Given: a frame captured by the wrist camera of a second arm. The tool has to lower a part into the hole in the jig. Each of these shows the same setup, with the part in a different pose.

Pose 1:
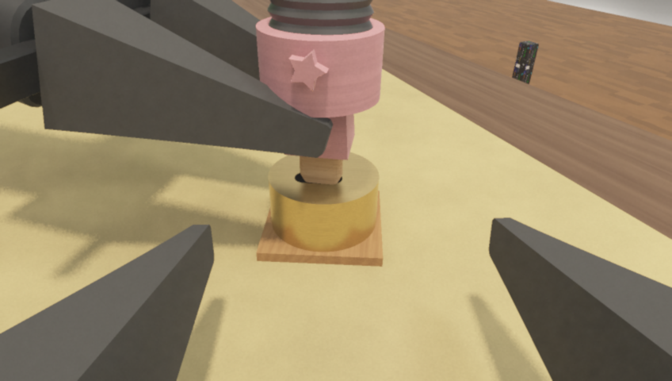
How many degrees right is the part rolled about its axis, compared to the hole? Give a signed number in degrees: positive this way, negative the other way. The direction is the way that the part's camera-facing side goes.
-6
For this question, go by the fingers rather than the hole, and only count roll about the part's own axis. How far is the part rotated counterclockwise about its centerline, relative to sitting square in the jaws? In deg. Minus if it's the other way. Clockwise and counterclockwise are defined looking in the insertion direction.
5
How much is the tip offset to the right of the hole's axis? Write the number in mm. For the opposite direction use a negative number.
1.0
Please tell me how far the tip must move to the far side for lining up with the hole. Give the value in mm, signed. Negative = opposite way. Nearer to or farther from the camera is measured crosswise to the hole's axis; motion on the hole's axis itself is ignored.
2.0
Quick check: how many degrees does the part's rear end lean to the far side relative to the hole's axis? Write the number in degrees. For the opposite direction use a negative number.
0
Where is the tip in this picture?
(321, 180)

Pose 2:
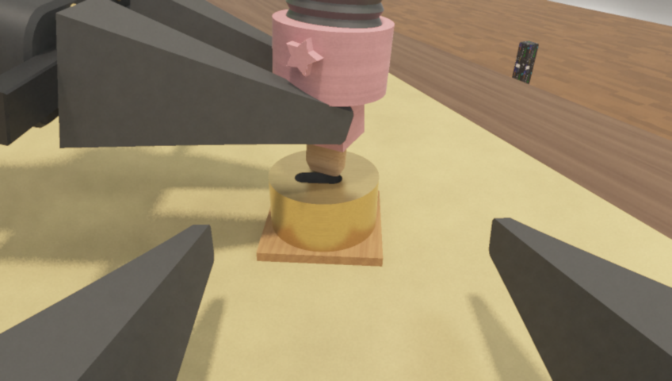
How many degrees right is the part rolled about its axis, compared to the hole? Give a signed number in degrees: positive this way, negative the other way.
-21
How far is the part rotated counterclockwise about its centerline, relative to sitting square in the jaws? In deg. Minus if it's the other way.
-26
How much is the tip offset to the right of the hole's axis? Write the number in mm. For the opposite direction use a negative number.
2.5
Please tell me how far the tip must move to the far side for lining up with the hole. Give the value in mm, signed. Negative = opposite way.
-5.1
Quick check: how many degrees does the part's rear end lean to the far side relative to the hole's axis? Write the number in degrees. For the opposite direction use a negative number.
1
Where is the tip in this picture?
(324, 170)

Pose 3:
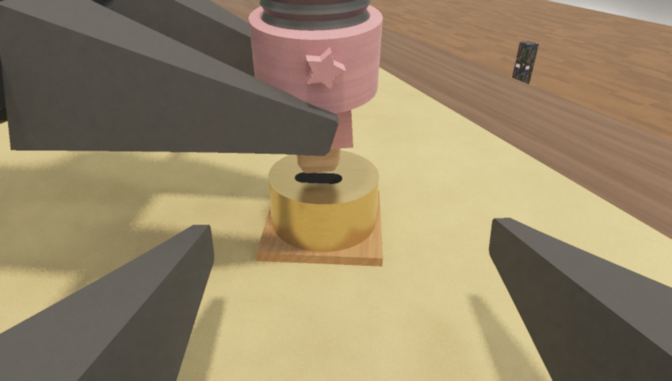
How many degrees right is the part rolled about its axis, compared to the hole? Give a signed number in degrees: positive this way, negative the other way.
11
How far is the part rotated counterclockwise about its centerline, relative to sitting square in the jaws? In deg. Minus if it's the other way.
11
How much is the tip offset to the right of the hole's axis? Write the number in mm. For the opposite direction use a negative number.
0.2
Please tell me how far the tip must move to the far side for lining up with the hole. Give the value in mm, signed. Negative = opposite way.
-0.1
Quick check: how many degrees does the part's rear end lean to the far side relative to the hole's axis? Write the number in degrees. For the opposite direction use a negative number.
-6
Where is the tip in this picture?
(318, 168)

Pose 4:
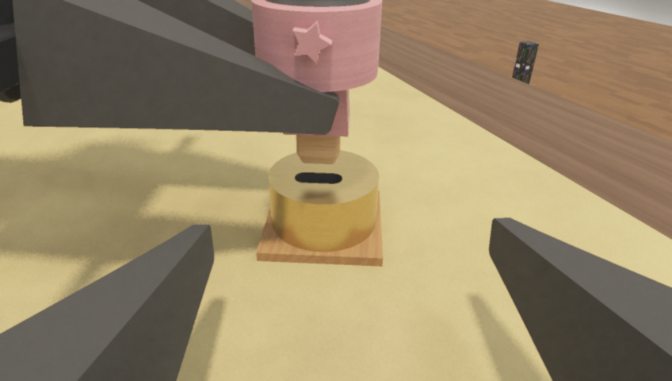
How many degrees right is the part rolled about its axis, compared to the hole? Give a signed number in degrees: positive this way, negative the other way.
0
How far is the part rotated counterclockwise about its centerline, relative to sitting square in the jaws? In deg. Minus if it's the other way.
0
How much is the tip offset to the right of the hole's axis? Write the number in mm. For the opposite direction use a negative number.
0.0
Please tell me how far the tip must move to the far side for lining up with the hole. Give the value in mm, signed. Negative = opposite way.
0.0
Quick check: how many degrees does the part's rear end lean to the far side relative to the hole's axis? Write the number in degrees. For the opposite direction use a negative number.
0
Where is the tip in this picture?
(318, 160)

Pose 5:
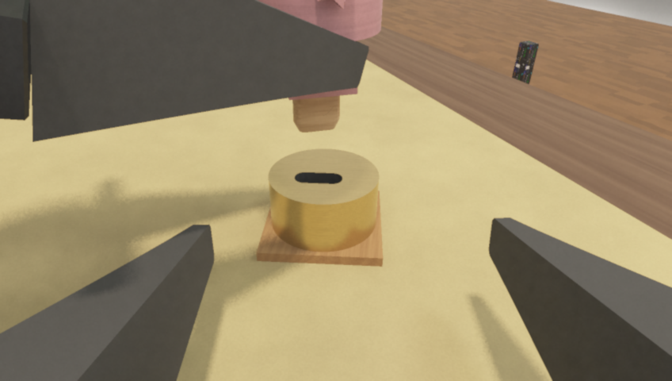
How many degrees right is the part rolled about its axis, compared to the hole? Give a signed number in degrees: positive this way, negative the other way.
19
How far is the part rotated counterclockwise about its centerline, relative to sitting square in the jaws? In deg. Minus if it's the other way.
-13
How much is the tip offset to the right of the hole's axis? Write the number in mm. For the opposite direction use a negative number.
-0.5
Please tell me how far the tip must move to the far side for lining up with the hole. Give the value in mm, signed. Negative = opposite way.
5.0
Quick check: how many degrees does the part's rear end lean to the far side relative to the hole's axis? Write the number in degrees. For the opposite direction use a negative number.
0
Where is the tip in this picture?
(316, 128)

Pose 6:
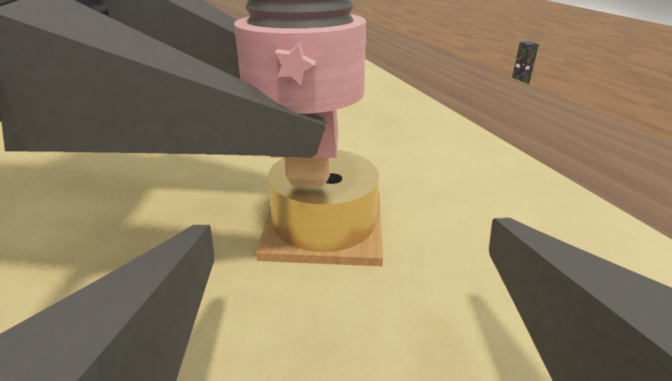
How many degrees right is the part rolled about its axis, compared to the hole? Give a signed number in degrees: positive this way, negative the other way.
1
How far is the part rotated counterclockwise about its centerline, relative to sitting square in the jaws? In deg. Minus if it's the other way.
1
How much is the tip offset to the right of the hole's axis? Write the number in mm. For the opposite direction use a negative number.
-4.1
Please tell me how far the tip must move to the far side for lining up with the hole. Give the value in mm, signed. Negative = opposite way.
6.9
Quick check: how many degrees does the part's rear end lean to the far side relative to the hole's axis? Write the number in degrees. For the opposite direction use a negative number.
3
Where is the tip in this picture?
(308, 183)

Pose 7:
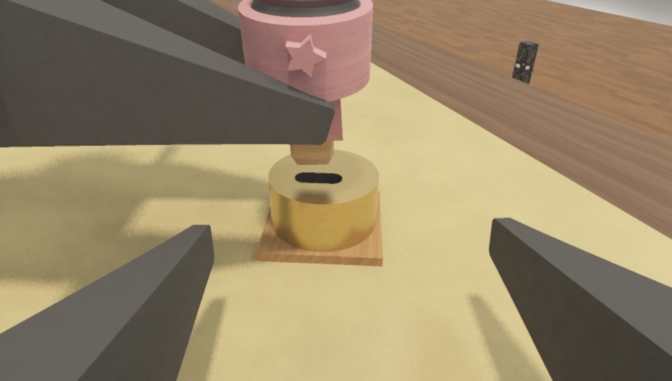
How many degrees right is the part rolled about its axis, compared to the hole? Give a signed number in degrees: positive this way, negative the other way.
4
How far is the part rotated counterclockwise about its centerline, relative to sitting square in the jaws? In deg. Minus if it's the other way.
0
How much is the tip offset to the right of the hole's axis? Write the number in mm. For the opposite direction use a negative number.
-2.2
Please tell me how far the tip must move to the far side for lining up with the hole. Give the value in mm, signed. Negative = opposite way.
-0.1
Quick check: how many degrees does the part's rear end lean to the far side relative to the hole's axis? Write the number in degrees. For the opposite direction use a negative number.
-6
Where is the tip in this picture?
(312, 161)

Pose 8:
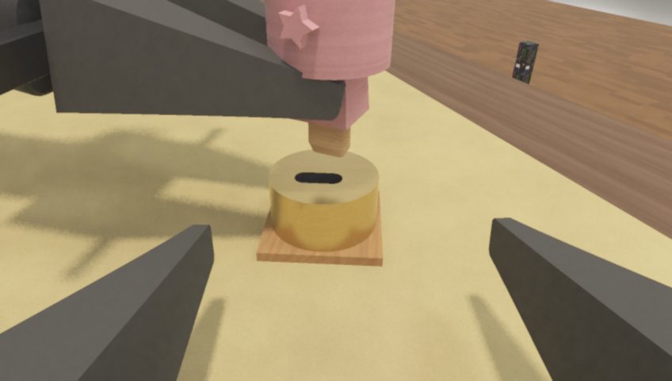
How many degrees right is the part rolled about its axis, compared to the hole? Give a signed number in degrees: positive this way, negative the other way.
-22
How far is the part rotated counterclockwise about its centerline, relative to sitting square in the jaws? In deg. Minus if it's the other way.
-13
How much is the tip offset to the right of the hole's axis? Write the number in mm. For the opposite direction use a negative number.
4.1
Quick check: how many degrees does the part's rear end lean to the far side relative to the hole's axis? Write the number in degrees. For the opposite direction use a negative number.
0
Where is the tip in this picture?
(329, 151)
